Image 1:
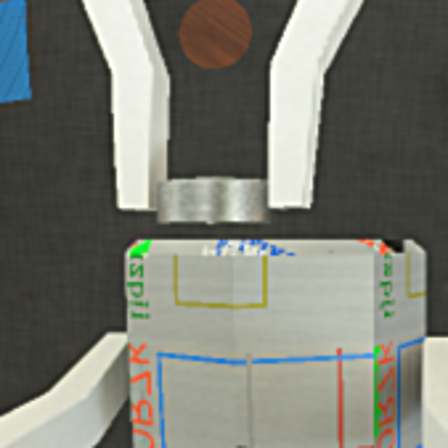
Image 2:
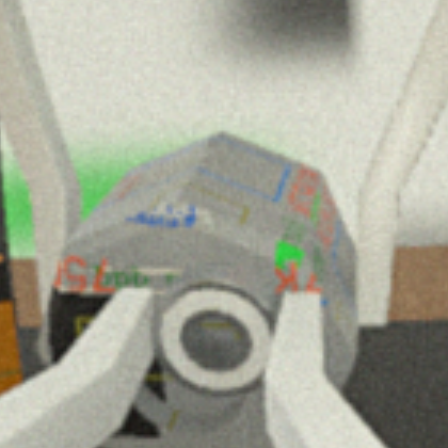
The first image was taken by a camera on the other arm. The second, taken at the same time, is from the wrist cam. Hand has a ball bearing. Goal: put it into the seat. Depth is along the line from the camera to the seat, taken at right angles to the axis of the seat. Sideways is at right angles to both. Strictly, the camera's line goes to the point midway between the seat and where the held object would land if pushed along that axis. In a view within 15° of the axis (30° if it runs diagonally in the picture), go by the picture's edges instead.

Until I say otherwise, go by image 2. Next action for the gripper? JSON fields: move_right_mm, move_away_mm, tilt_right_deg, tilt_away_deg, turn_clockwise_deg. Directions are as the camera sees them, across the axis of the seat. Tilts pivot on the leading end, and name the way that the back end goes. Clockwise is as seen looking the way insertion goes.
{"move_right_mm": -2.3, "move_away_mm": 14.2, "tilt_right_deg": 0, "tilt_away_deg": 0, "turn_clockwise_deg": 0}
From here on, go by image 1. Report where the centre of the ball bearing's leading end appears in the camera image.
x=216, y=222
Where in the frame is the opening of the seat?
x=277, y=239
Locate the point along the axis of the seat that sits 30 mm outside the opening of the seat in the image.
x=280, y=68
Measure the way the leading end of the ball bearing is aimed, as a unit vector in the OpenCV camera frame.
[0.00, 1.00, 0.02]
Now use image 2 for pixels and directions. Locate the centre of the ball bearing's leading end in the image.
x=223, y=320
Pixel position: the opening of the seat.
x=183, y=381
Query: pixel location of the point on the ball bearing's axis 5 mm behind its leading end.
x=217, y=337
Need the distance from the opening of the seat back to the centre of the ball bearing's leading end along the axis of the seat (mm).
2.7 mm
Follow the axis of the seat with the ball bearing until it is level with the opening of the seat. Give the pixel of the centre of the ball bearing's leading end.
x=226, y=312
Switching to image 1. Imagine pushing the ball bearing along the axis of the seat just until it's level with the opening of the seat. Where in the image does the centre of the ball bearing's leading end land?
x=216, y=239
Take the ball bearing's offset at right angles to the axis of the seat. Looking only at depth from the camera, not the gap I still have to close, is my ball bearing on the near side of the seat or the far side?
It's on the near side.
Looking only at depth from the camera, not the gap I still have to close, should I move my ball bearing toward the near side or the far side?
Toward the far side.
